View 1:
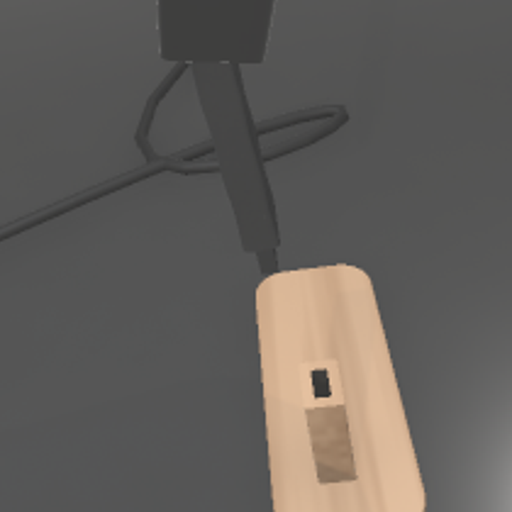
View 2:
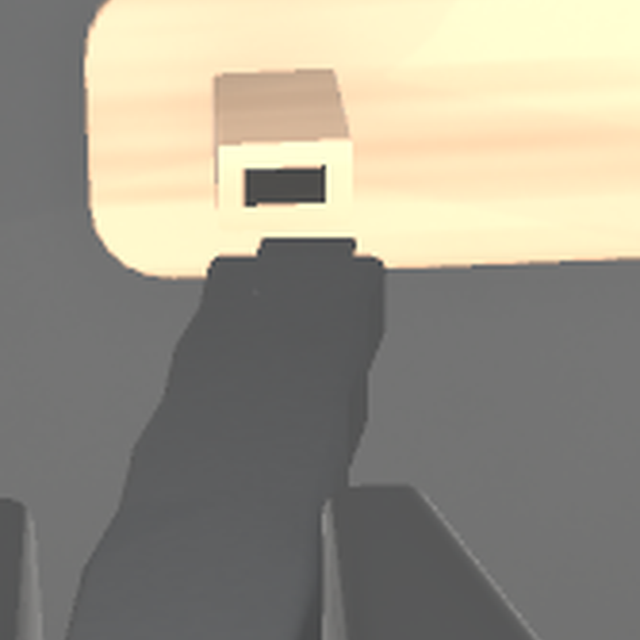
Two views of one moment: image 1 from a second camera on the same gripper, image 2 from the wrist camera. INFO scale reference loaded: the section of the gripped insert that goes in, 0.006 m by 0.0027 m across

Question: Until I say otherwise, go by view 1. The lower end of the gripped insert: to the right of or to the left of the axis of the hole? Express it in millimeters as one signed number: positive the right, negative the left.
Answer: -4.8

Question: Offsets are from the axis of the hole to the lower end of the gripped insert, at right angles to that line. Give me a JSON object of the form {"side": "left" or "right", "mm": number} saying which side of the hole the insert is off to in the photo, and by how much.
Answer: {"side": "left", "mm": 4.8}

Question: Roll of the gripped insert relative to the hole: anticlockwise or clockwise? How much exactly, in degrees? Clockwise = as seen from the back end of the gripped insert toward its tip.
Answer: 0°

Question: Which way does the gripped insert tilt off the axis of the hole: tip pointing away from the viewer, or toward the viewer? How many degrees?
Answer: away, 9°

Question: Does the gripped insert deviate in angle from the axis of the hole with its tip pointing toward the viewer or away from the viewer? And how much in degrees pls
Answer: away, 9°

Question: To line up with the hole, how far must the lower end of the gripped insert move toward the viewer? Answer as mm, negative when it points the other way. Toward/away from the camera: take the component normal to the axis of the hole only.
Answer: 0.3

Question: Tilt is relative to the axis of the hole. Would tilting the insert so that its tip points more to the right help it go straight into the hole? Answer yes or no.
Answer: no

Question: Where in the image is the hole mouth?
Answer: [320, 383]

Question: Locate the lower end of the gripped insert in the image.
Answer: [268, 259]

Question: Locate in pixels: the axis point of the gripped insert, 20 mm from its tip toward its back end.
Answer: [244, 170]

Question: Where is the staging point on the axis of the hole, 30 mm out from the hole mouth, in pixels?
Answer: [296, 247]

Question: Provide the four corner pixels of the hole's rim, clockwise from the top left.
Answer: [310, 370], [327, 368], [331, 396], [314, 398]

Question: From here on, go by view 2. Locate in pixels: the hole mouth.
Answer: [284, 186]

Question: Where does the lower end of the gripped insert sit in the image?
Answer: [308, 257]

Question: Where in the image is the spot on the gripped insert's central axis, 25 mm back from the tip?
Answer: [266, 397]

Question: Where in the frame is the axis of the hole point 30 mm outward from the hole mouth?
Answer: [307, 336]

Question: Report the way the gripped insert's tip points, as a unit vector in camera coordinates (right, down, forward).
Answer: [0.23, -0.48, 0.85]

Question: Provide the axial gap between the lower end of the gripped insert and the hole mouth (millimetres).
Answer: 28.1 mm

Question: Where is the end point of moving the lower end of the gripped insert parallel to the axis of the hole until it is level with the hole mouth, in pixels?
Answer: [287, 125]

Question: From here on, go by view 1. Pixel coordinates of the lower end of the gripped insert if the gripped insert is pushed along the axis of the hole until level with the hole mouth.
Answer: [293, 385]
